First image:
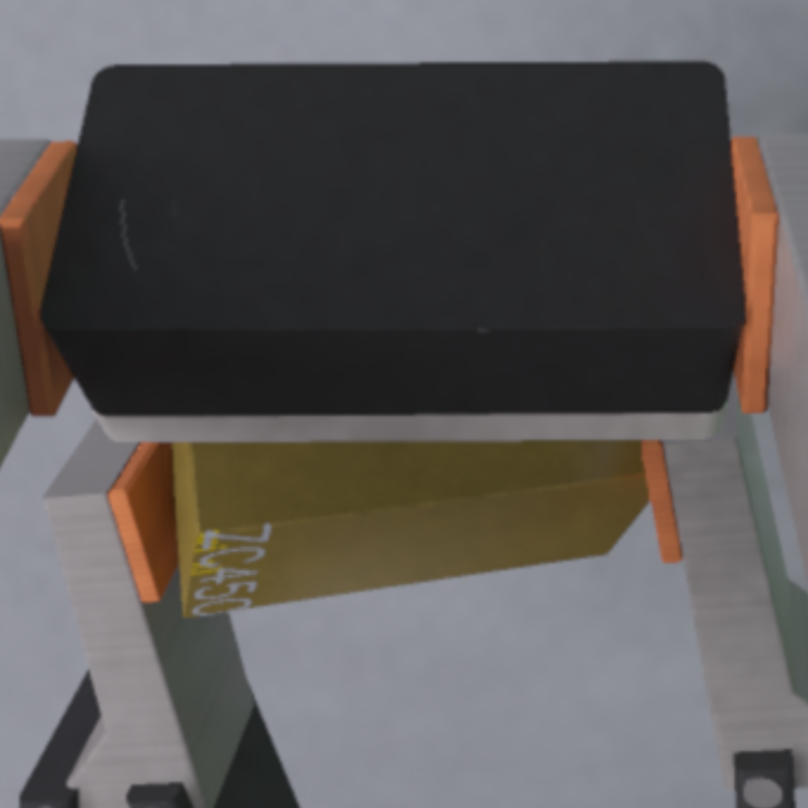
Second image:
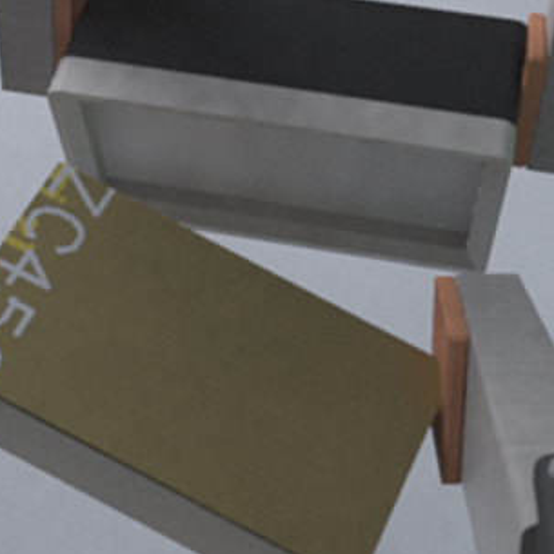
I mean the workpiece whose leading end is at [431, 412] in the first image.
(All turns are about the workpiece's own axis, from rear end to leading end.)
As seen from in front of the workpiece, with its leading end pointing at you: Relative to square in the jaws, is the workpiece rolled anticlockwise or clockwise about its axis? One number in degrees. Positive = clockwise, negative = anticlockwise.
-12.2
